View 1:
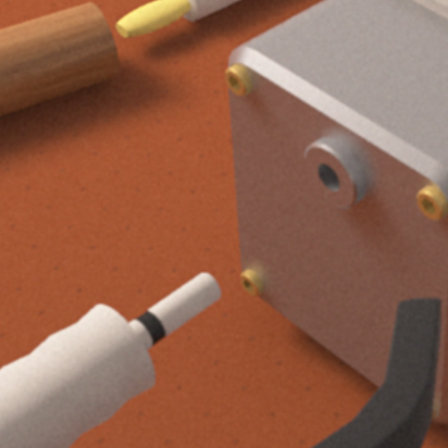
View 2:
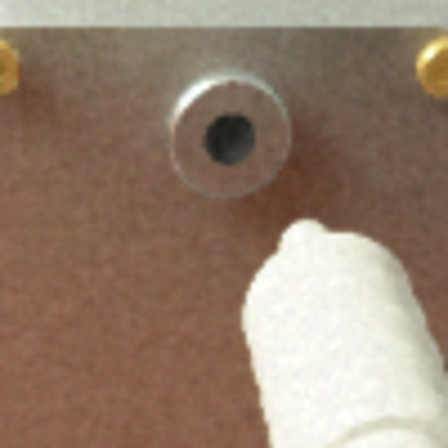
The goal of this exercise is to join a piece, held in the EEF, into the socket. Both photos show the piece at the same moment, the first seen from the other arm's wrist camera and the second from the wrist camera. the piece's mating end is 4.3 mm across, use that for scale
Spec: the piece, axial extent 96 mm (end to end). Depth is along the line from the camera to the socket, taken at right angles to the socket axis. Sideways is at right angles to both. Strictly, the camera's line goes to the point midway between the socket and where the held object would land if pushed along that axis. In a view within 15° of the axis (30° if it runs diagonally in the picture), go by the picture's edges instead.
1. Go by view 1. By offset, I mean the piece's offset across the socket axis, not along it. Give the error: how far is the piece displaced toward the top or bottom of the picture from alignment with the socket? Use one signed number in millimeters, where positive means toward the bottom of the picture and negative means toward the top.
+3.3 mm
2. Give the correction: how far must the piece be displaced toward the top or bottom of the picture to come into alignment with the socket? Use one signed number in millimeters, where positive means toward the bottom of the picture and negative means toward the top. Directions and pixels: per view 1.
-3.3 mm
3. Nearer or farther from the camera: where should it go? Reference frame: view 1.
farther
